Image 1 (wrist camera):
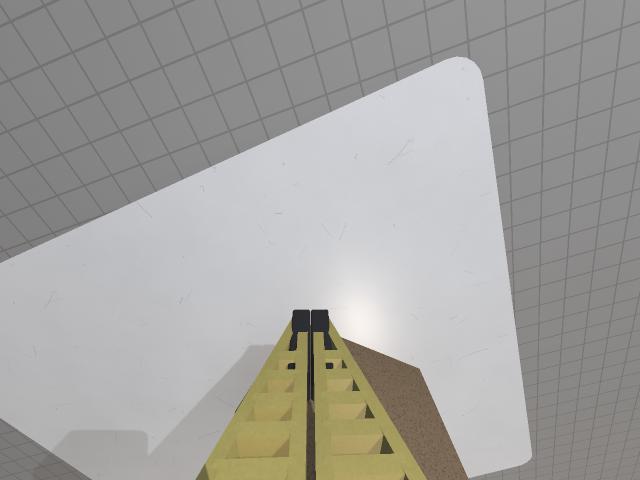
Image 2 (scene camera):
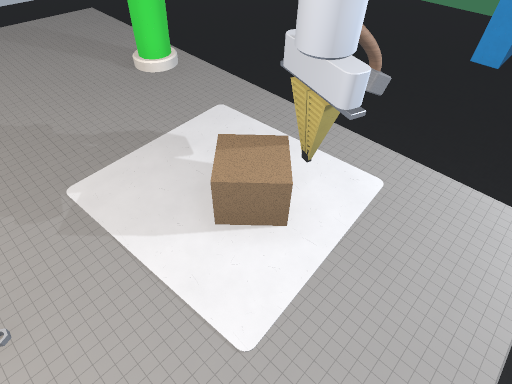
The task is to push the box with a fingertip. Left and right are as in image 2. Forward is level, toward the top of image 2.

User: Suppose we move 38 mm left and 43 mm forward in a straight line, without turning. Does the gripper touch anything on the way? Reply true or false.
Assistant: false
